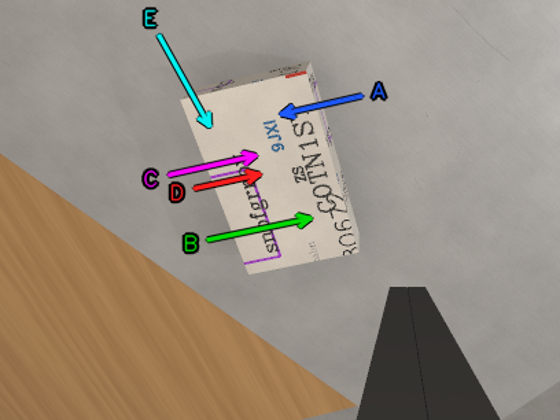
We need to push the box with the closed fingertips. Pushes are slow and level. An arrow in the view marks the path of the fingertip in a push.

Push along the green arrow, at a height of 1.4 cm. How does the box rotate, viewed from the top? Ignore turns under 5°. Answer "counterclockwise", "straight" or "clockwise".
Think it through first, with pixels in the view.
The push goes from (208, 239) to (309, 218).
In the view, it goes mostly right.
The center of mass is at (278, 172).
The push's line passes below the center of mass.
Pushing right, below the center of mass, turns it counterclockwise.
Answer: counterclockwise
